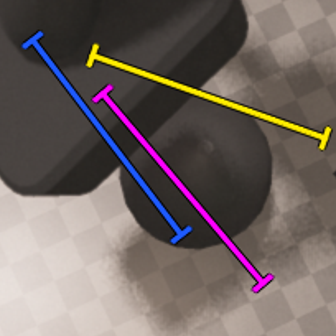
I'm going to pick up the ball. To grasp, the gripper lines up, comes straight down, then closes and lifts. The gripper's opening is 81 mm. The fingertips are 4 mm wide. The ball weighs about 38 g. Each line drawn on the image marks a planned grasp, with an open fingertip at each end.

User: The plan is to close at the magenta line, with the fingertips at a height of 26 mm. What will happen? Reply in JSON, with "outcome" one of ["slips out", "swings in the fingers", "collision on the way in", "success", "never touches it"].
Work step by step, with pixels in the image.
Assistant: Open fingertips: (102, 93) and (262, 283)
Way in: clear.
The fingers overlap it by 22 mm from their tips.
Width at the pads: 47 mm
Once gripped, the pads press on it about 15° from head-on.
Weight: about 38 g
Center of mass: (194, 173), 7 mm horizontally from the middle of where it's gripped
The pads can hold that.
Answer: {"outcome": "success"}
